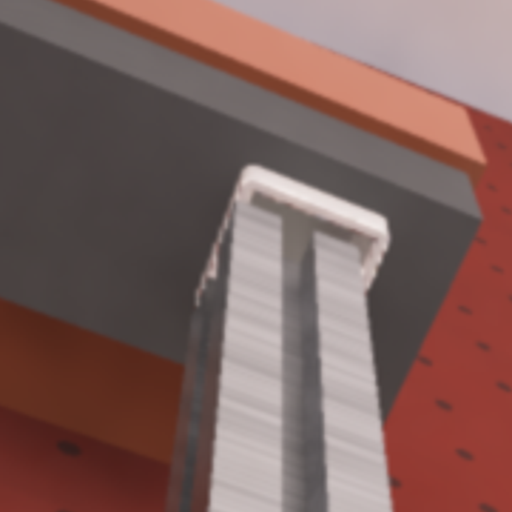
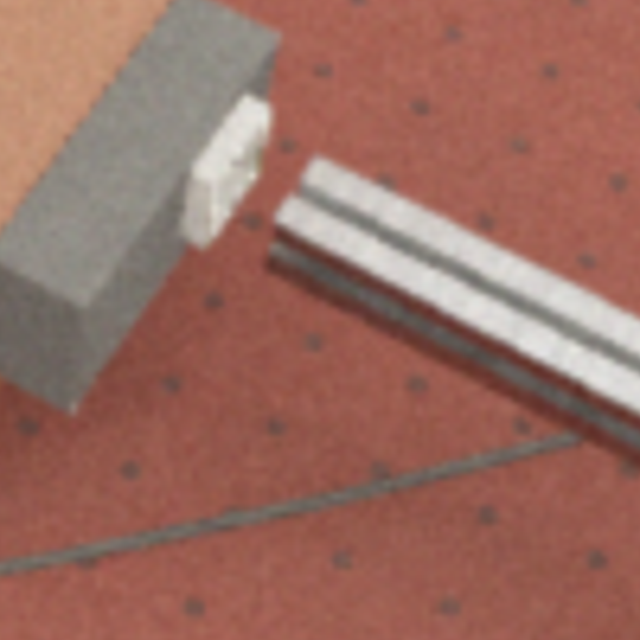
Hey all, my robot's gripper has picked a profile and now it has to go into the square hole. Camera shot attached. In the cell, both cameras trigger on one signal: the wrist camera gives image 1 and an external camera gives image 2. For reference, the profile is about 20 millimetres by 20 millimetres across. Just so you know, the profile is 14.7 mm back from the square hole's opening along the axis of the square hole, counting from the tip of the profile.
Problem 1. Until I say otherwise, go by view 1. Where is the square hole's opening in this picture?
[290, 276]
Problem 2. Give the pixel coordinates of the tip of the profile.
[273, 283]
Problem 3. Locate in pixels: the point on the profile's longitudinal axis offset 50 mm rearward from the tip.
[271, 432]
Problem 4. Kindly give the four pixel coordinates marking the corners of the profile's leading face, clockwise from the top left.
[236, 199], [358, 247], [308, 361], [191, 317]
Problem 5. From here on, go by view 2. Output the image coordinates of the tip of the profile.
[289, 213]
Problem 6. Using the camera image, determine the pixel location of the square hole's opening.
[238, 178]
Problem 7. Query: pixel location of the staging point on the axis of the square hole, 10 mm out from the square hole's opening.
[277, 199]
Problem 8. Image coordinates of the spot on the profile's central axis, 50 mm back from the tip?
[496, 320]
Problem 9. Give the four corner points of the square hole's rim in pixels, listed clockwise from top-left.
[266, 118], [254, 173], [209, 238], [220, 183]
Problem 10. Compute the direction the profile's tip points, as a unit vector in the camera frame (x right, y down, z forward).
[-0.83, -0.43, 0.34]
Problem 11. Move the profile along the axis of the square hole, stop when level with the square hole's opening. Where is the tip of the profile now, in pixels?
[231, 182]
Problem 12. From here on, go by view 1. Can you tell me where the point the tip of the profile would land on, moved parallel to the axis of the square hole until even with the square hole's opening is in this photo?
[274, 249]
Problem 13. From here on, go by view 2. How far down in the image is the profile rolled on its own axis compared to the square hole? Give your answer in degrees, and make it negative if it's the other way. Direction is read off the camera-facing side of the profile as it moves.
0
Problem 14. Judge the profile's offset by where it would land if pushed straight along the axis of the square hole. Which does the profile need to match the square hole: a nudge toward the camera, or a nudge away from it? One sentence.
It needs a nudge away from the camera.
